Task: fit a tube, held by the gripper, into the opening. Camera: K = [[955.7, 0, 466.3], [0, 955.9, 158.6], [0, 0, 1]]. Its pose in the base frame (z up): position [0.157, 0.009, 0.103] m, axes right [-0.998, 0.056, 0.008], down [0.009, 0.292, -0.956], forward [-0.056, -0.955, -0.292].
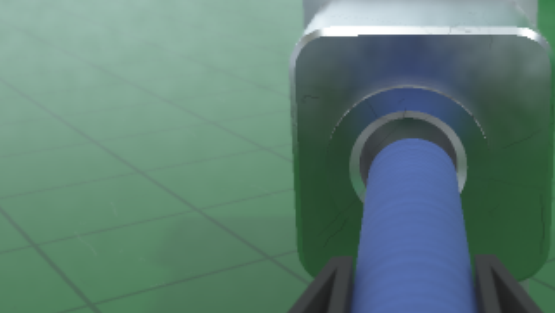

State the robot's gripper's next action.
It's lined up and straight, so guide it straight in.
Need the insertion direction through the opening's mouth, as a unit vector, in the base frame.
[0.00, -1.00, 0.00]
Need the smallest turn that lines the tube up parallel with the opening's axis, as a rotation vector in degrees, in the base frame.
[0, 0, 0]
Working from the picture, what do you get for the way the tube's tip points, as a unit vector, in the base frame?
[0.00, -1.00, 0.00]
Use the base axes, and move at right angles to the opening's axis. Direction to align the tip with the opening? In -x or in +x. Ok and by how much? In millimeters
0.7 mm +x
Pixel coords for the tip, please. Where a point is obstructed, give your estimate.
(412, 181)
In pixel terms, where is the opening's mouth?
(408, 168)
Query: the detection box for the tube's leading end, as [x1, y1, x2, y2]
[368, 138, 456, 222]
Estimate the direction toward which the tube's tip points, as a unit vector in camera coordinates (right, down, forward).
[-0.06, -0.29, 0.95]
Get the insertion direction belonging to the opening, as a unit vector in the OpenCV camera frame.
[-0.06, -0.29, 0.95]
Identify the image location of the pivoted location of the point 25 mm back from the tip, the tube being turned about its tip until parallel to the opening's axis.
(412, 232)
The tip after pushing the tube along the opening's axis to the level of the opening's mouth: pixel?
(412, 171)
